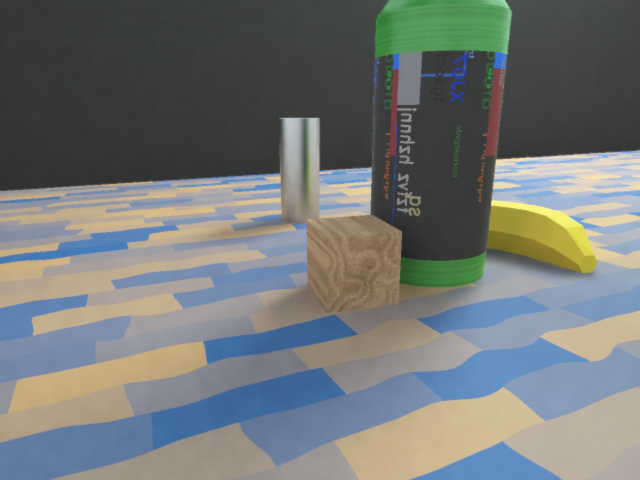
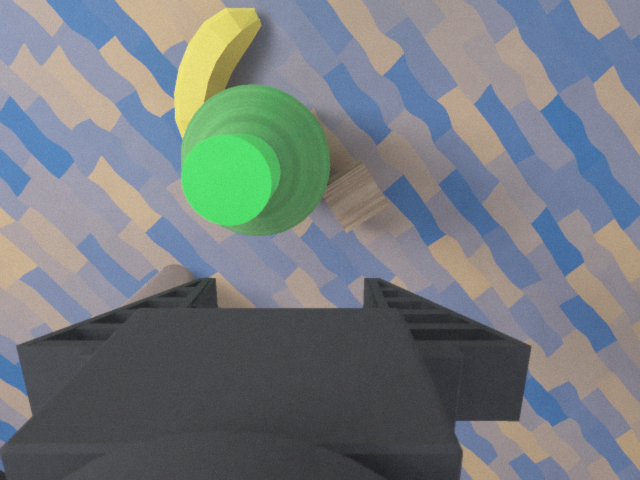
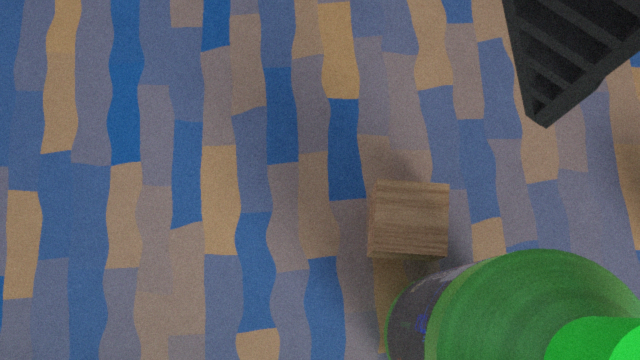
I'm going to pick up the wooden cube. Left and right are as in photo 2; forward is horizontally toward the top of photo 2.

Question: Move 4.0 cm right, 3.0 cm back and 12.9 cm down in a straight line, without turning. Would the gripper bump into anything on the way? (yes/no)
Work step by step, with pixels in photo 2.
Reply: Path of the gripper's tip: (290, 296) to (359, 261)
Height above the table: 17.9 cm to 4.9 cm
Nothing is in the way.
Answer: no
